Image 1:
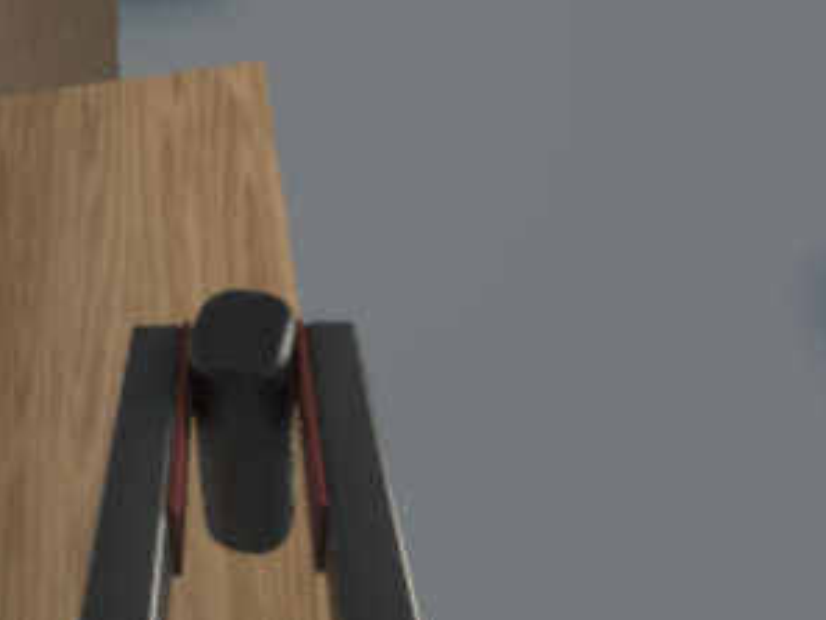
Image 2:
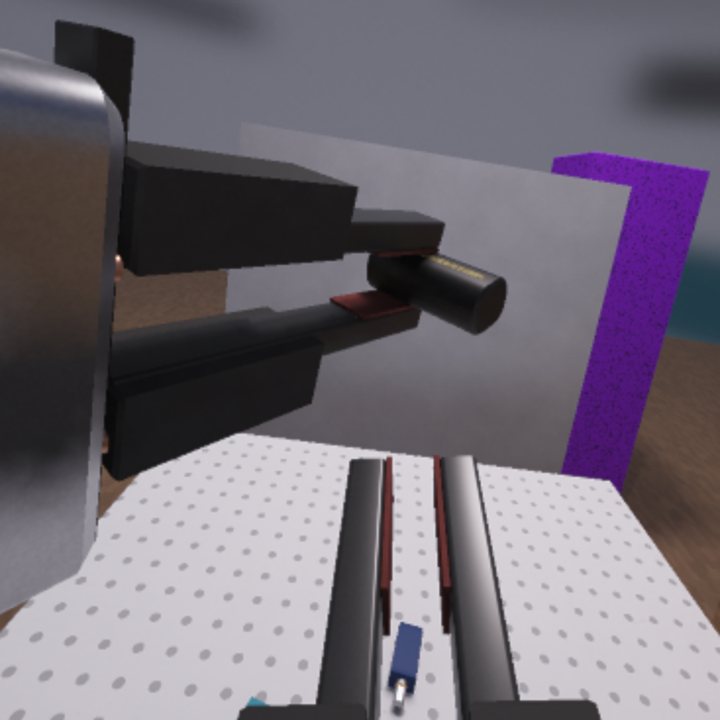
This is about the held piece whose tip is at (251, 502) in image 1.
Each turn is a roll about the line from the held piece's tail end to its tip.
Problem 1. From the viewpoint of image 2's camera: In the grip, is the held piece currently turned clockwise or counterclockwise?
counterclockwise
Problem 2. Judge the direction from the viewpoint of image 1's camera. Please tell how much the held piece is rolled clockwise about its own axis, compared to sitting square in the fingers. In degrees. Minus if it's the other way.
15
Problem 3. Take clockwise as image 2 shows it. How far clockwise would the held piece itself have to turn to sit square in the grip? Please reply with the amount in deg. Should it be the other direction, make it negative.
15
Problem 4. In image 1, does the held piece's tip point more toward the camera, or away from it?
away
